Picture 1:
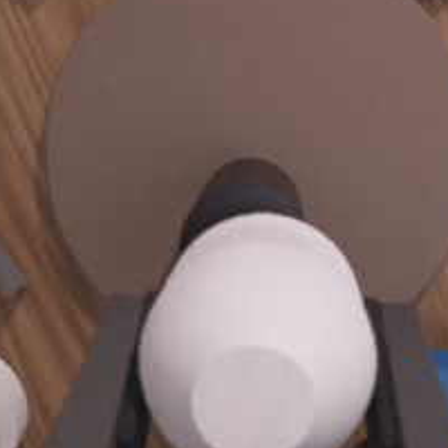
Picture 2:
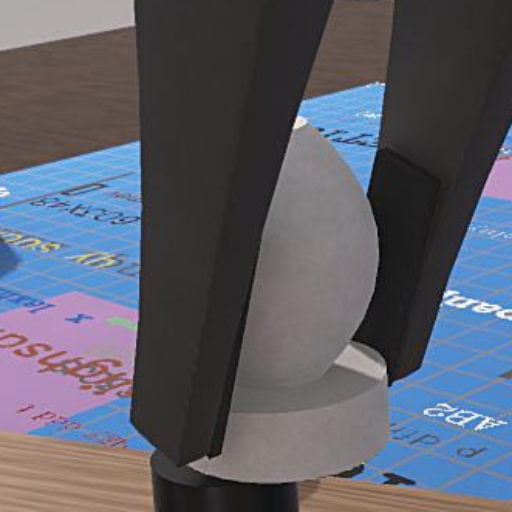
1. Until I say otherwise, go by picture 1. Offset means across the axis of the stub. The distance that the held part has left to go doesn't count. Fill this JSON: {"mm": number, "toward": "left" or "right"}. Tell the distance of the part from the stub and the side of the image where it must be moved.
{"mm": 3, "toward": "left"}
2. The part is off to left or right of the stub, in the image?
Right
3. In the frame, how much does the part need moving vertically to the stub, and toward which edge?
9 mm, toward the top edge
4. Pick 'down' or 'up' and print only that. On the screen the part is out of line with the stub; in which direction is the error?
down
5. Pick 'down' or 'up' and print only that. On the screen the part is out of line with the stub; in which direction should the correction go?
up
